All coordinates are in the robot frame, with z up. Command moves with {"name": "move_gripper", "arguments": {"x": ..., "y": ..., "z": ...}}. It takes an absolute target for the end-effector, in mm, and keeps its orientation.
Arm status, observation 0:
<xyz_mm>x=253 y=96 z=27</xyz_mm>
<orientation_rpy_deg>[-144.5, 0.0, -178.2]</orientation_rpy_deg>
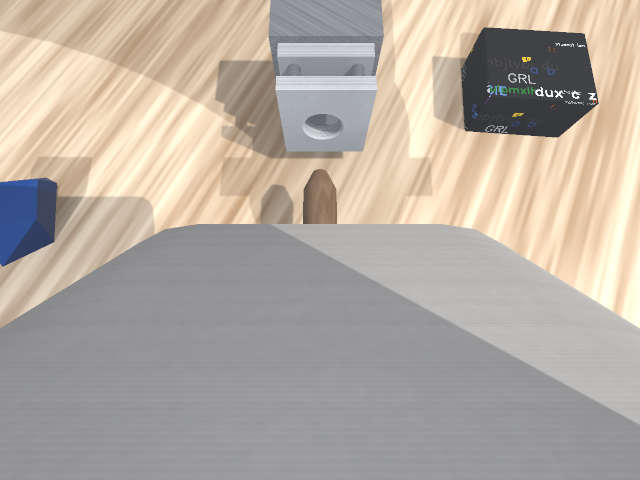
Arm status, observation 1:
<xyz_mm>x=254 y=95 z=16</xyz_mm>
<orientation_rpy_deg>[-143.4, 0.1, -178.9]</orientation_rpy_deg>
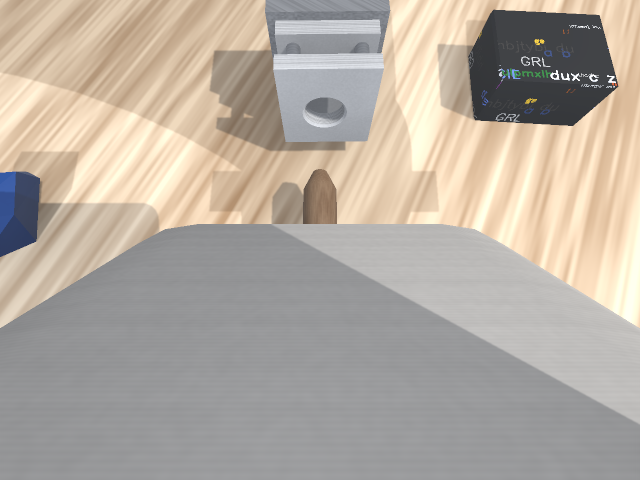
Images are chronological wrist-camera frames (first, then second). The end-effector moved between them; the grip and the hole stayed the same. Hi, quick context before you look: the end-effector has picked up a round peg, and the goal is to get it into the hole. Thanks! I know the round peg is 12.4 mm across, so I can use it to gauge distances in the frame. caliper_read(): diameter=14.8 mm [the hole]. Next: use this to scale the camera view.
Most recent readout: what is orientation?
[-143.4, 0.1, -178.9]
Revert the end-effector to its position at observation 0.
{"name": "move_gripper", "arguments": {"x": 253, "y": 96, "z": 27}}
